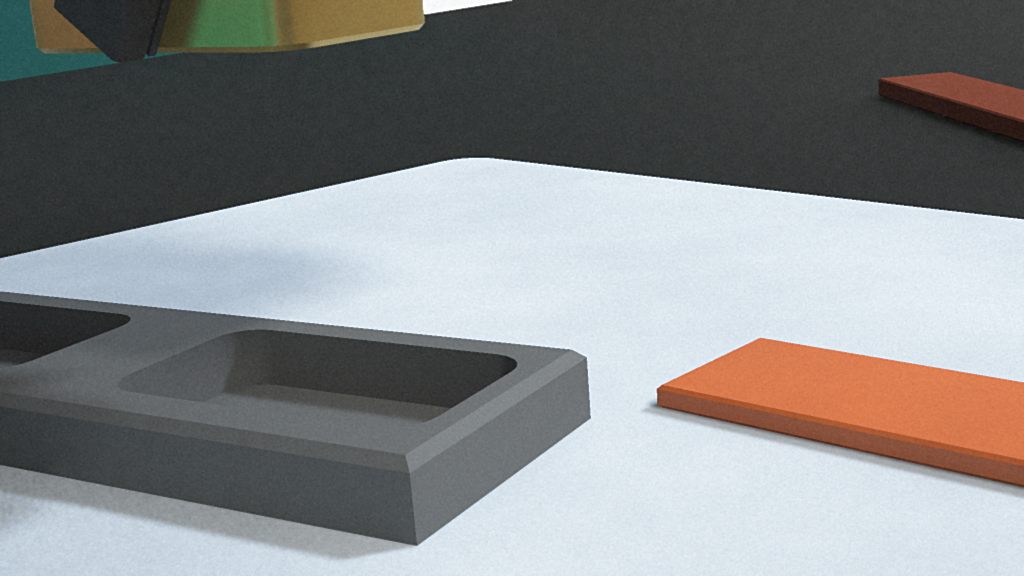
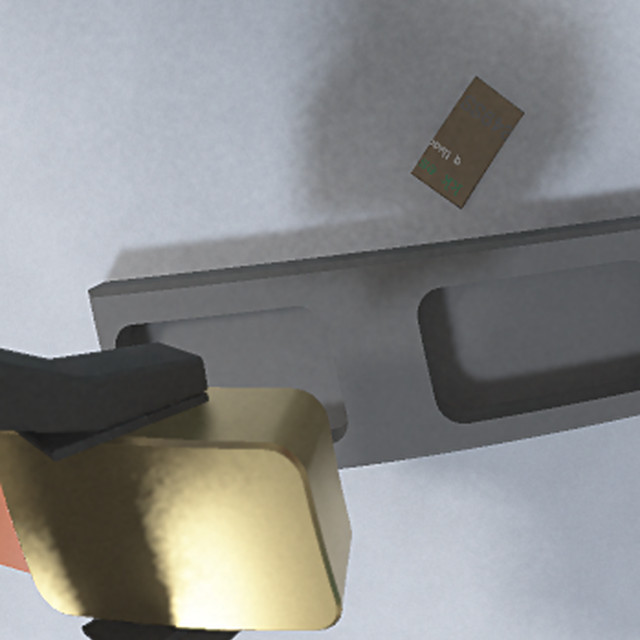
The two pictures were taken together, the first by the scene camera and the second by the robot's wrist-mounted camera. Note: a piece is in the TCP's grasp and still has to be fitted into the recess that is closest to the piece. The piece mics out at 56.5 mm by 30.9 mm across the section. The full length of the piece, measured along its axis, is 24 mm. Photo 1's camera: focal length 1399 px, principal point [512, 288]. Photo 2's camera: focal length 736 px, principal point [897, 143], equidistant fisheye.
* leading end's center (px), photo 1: [226, 40]
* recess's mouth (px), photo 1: [314, 372]
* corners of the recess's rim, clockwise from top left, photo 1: [98, 387], [240, 326], [533, 358], [411, 432]
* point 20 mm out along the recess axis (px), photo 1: [300, 246]
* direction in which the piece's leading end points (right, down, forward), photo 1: [0.08, 0.96, 0.26]
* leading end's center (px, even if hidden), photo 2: [193, 472]
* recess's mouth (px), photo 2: [226, 387]
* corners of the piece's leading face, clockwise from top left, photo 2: [50, 381], [320, 391], [353, 549], [92, 540]
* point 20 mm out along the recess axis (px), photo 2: [203, 418]
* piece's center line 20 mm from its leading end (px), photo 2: [160, 528]
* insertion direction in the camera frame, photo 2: [-0.56, -0.02, 0.83]
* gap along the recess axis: 51.0 mm
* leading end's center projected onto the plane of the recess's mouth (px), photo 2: [255, 379]
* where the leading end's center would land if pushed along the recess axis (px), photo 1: [268, 369]
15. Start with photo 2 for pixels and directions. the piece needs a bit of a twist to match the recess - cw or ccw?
ccw
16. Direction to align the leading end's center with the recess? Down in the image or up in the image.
down
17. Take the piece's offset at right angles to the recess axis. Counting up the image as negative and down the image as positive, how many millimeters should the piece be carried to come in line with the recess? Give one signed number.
+1.8 mm
